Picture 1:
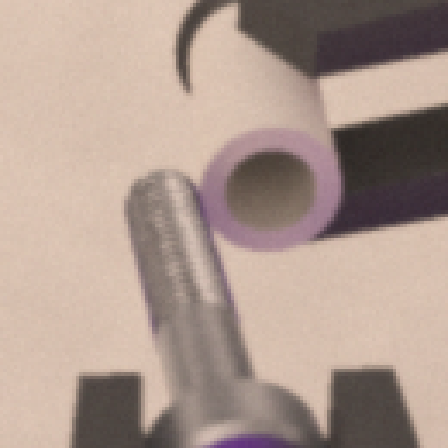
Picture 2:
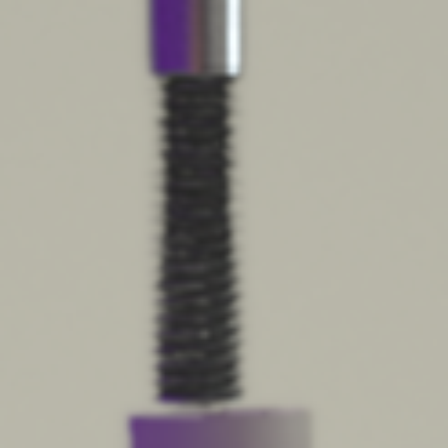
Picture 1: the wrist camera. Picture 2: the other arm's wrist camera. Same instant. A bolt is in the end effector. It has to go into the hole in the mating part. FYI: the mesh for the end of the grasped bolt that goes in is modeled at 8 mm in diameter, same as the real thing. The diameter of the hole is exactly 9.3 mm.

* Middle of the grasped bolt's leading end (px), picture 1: (161, 202)
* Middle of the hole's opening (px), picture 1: (270, 191)
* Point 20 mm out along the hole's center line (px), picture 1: (286, 295)
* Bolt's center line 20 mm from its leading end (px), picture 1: (190, 305)
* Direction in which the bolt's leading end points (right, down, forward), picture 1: [-0.09, -0.60, 0.79]
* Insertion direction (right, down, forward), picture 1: [0.02, -0.61, 0.79]
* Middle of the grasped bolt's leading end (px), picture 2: (198, 401)
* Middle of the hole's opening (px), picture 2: (220, 412)
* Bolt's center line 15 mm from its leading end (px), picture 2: (196, 213)
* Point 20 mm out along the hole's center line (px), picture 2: (215, 142)
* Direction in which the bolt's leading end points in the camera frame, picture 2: [0.02, 0.96, 0.28]
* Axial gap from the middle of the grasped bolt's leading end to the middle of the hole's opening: 0.5 mm
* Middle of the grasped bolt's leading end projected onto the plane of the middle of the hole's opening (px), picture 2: (198, 407)
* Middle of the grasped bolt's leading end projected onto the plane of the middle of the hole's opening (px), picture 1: (161, 199)

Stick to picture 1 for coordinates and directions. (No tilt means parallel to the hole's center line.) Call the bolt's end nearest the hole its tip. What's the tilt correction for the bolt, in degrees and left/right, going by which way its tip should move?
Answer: 6° right

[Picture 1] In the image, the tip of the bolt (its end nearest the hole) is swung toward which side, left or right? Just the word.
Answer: left
